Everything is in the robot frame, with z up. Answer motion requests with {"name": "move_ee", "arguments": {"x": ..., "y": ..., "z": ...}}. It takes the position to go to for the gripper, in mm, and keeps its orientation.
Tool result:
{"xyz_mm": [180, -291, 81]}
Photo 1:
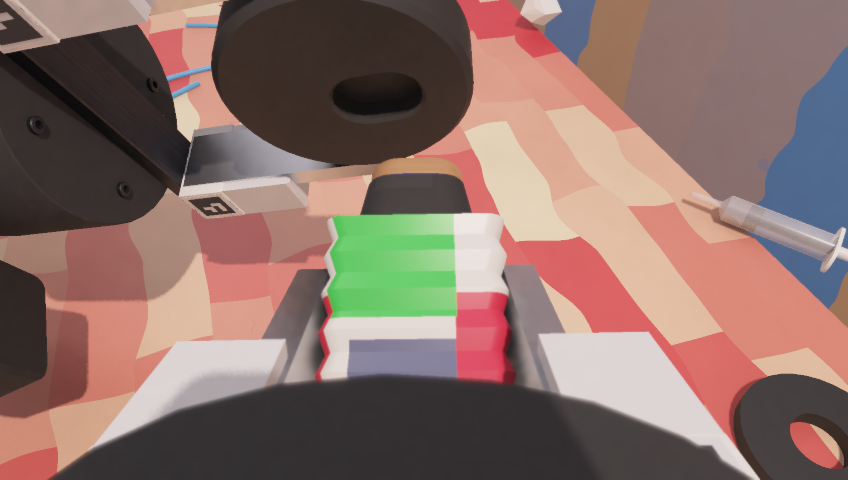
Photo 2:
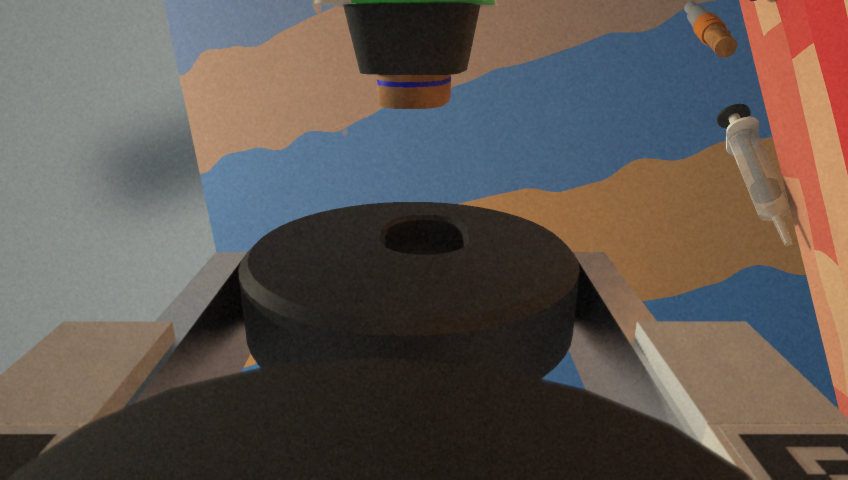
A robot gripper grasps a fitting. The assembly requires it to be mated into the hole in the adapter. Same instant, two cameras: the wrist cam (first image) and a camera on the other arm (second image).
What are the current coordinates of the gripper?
[180, -291, 81]
